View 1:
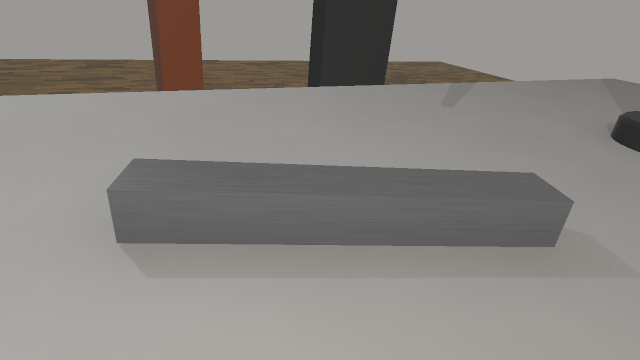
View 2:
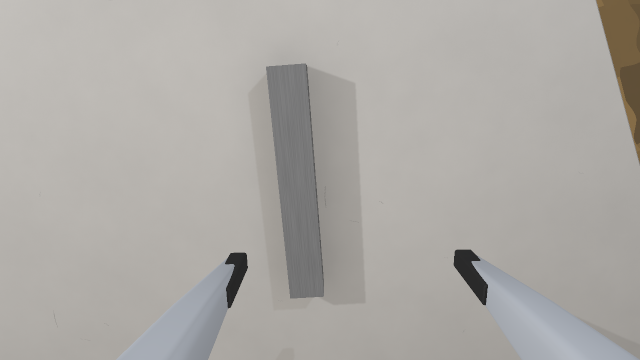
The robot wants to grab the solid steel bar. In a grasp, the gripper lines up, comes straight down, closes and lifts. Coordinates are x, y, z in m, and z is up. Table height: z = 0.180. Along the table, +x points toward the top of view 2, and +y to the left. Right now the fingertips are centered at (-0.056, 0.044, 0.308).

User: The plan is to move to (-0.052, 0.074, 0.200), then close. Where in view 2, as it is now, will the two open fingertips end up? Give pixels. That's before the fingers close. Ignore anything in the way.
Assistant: (237, 189) and (362, 187)

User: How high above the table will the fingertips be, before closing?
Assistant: 0.020 m

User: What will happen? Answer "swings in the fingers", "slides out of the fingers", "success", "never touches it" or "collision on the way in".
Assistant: success

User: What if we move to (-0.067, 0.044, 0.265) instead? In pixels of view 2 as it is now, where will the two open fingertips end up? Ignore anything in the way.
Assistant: (264, 243) and (425, 241)

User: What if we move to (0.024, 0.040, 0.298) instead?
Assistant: (252, 79) and (472, 74)

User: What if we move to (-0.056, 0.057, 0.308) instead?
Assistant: (217, 260) and (423, 257)

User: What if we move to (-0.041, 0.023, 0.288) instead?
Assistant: (296, 215) and (484, 212)

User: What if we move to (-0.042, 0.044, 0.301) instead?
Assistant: (249, 225) and (451, 222)

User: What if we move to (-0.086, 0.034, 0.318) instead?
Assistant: (268, 332) and (477, 329)

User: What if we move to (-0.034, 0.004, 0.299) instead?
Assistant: (335, 209) and (538, 206)
